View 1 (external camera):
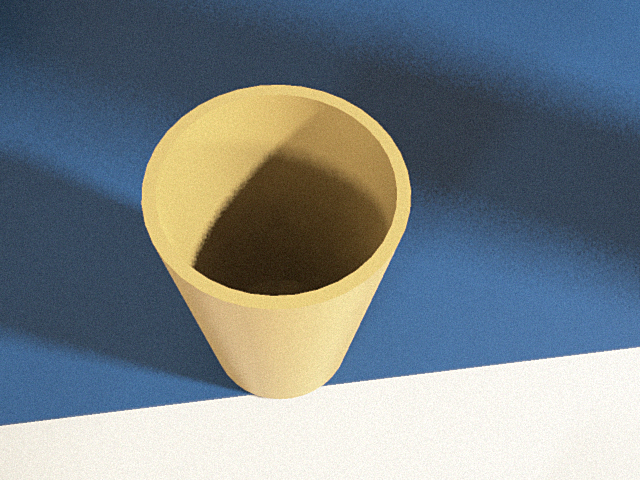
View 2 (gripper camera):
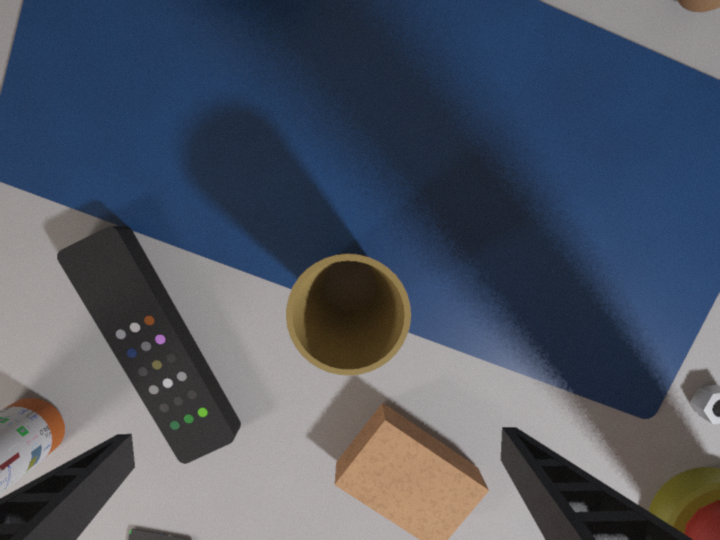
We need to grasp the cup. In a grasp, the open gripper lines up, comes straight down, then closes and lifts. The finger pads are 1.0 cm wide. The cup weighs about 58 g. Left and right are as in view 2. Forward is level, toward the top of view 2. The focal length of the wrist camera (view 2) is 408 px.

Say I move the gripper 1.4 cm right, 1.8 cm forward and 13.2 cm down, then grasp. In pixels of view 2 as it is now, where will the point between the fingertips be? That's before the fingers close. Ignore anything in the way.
(360, 292)

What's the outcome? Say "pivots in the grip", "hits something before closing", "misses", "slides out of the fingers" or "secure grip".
secure grip

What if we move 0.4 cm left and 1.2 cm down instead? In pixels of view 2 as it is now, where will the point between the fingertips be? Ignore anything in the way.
(309, 425)

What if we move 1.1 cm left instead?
(278, 448)
